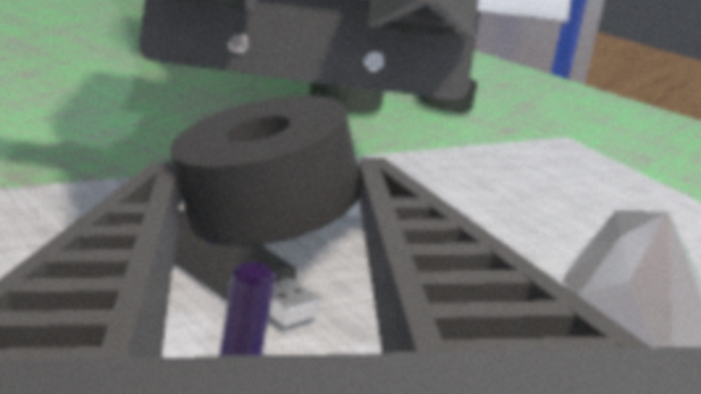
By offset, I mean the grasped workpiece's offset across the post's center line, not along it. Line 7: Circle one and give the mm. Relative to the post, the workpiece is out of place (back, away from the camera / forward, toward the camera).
Forward, toward the camera, 9 mm
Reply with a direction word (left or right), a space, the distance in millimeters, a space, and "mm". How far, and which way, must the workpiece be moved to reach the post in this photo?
left 1 mm
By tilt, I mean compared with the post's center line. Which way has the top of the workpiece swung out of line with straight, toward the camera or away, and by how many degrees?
Toward the camera, 2°
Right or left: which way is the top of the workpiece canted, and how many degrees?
Left, 21 degrees
